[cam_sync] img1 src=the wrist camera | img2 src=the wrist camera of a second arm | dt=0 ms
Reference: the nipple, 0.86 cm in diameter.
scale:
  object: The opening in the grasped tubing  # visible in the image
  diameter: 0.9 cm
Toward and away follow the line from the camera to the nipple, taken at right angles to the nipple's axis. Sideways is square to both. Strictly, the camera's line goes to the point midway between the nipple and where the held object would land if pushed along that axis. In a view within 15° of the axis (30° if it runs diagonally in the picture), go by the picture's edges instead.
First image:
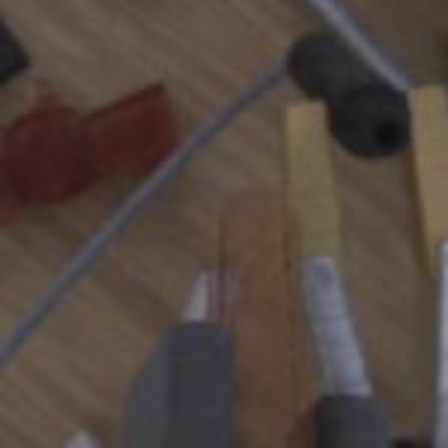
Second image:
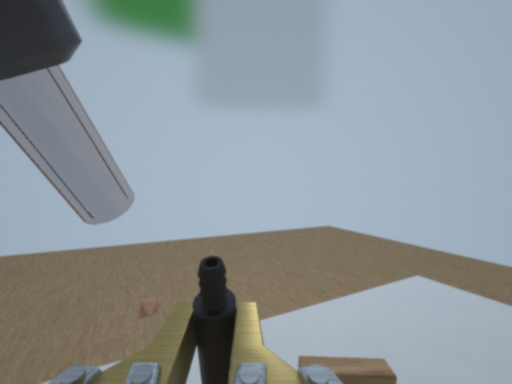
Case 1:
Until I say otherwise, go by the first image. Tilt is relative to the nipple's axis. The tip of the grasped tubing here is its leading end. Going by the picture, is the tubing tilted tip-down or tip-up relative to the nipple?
tip-up
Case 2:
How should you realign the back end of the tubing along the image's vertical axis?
Tilt it up
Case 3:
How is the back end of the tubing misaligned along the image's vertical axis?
Tilted down
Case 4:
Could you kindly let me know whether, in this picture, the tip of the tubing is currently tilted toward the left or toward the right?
The tip is tilted toward the right.
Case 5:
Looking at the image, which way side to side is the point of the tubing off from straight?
Right
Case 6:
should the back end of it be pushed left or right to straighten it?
right
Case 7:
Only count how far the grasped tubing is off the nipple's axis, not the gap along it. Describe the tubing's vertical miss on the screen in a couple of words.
Too far down
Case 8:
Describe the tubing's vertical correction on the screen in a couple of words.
Move it up
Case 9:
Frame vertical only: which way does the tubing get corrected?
Toward the top
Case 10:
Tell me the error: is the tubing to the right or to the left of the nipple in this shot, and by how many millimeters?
To the left, 21.9 millimeters
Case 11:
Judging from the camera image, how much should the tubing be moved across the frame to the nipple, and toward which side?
21.9 mm toward the right
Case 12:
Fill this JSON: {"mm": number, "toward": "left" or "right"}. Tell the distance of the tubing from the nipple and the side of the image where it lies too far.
{"mm": 21.9, "toward": "left"}
